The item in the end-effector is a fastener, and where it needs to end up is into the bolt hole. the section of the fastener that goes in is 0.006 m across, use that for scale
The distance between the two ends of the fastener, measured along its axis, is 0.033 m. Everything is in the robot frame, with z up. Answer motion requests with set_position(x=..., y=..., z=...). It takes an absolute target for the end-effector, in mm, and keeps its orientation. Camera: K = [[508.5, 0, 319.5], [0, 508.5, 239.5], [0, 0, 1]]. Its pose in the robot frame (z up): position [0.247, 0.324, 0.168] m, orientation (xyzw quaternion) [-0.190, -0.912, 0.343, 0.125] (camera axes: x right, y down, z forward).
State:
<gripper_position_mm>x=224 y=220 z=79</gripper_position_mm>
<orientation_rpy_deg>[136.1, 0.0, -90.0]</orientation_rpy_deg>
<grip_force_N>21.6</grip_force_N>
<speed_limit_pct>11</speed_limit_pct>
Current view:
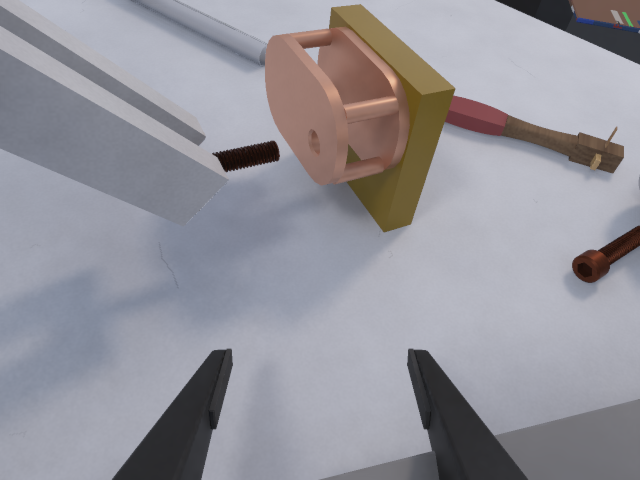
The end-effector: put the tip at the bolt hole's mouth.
set_position(x=212, y=220, z=79)

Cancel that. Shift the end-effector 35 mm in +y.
set_position(x=224, y=255, z=79)
